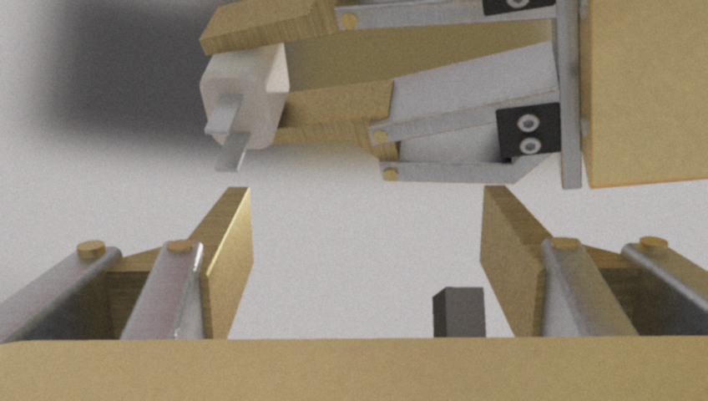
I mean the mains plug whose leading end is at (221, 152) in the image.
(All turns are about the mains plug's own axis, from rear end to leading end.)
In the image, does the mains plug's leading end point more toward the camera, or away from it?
Toward

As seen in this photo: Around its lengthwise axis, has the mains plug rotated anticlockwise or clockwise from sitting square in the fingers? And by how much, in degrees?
11 deg clockwise
